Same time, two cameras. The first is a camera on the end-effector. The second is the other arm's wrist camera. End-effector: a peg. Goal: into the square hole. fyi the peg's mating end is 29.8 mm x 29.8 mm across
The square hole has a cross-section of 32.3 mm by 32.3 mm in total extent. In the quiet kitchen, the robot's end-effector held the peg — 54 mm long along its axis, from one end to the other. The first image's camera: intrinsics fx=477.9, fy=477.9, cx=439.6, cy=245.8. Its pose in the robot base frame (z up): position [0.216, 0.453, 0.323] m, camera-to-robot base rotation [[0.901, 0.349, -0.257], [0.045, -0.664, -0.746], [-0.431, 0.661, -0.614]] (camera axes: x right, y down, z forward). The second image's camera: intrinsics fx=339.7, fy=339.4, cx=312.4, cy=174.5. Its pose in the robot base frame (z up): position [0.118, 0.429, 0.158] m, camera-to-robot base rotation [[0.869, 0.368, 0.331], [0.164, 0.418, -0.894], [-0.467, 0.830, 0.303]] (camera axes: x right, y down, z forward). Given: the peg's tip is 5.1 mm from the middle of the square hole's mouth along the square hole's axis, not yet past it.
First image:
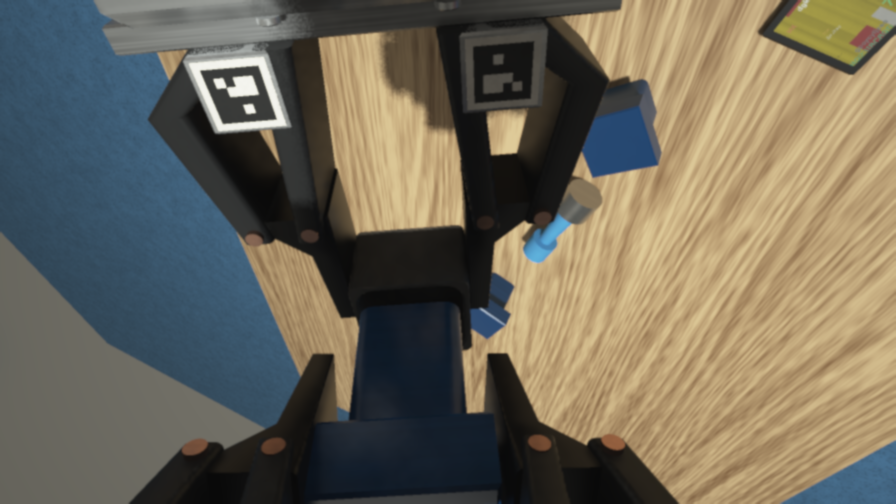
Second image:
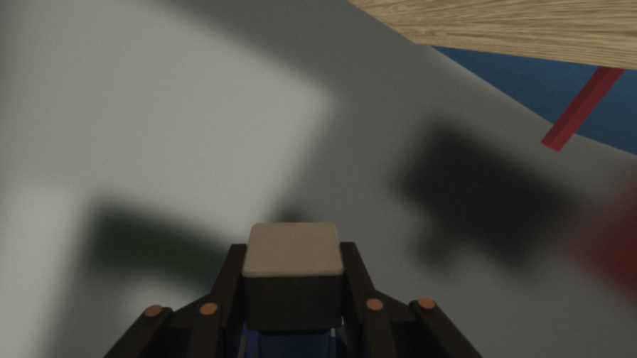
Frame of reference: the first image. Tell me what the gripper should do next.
It's lined up and straight, so guide it straight in.

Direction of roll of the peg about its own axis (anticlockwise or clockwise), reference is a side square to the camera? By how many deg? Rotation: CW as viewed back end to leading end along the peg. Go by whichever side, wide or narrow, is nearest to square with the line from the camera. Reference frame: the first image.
6.9° anticlockwise

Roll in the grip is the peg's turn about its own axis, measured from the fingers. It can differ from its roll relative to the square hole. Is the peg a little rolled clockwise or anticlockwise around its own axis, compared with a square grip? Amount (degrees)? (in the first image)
6.5° anticlockwise
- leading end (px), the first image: (413, 334)
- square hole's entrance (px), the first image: (414, 322)
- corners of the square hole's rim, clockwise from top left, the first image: (354, 293), (462, 286), (466, 347), (373, 353)
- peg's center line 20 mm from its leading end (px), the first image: (412, 392)
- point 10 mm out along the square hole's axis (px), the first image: (414, 348)
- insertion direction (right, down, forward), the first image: [-0.03, -0.69, 0.72]
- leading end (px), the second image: (294, 307)
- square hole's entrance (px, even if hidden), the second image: (294, 296)
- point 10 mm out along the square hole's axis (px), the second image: (294, 315)
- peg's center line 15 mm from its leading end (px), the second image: (294, 334)
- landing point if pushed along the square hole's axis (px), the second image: (294, 298)
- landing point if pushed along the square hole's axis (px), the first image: (413, 321)
